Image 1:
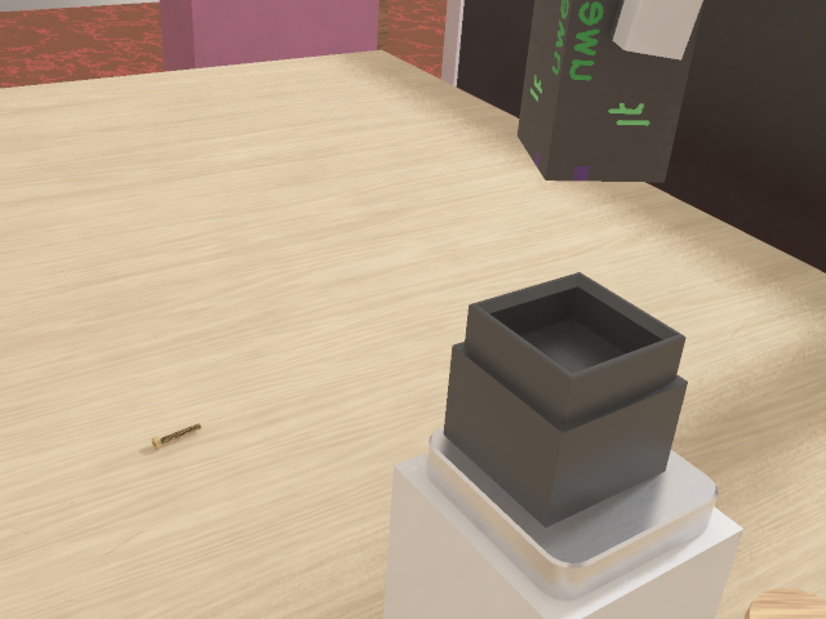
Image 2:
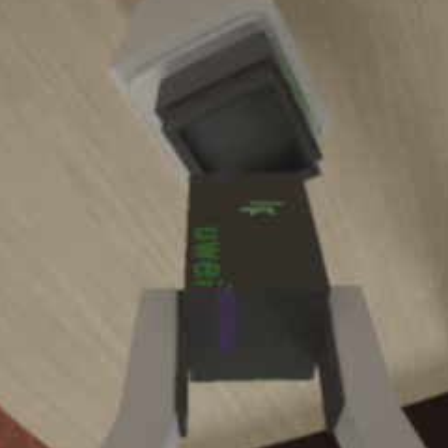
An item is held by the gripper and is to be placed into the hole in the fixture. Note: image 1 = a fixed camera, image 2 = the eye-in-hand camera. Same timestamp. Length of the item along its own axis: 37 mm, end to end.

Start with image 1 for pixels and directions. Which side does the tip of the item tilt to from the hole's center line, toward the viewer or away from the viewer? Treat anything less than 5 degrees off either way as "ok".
ok
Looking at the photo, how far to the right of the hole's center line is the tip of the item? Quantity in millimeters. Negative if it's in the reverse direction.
-3
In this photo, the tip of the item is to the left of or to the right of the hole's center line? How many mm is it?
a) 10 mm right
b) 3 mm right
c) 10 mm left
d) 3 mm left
d
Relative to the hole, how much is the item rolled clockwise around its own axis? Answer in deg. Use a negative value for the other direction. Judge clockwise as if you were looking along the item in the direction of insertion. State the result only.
+27
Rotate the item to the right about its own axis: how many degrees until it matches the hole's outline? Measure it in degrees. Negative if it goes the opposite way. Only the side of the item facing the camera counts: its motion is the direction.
+27
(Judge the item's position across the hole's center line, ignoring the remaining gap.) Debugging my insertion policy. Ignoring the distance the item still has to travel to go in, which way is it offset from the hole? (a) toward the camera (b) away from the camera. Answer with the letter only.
a
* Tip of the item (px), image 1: [587, 158]
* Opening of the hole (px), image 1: [576, 319]
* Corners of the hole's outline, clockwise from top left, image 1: [488, 306], [579, 279], [665, 332], [572, 366]
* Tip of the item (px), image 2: [244, 218]
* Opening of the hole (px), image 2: [244, 152]
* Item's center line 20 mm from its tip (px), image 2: [249, 277]
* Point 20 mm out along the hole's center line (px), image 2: [248, 189]
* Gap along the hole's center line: 40 mm
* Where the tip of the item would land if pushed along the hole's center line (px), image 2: [236, 139]
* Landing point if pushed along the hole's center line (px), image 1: [559, 324]
